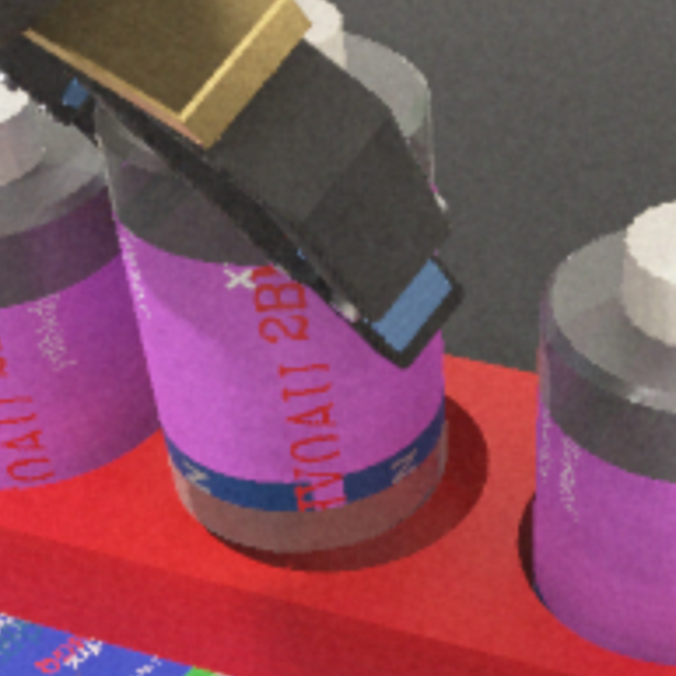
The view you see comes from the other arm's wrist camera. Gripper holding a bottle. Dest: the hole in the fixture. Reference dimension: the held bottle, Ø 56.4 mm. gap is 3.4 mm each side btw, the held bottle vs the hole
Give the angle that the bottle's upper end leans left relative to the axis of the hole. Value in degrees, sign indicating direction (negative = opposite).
0

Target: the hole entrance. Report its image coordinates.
[339, 463]

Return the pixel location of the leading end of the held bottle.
[313, 462]

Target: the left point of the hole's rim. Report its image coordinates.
[186, 481]

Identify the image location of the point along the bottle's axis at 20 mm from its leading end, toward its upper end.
[303, 388]

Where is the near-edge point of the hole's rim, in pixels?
[353, 570]

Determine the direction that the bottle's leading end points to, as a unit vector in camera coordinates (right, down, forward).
[-0.02, 0.76, 0.65]

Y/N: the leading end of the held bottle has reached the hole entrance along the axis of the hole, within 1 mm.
Yes

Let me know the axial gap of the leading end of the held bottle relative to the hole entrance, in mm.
0.6

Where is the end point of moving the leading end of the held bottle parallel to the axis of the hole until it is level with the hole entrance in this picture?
[313, 464]

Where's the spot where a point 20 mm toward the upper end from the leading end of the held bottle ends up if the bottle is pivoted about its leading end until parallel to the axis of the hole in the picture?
[303, 388]
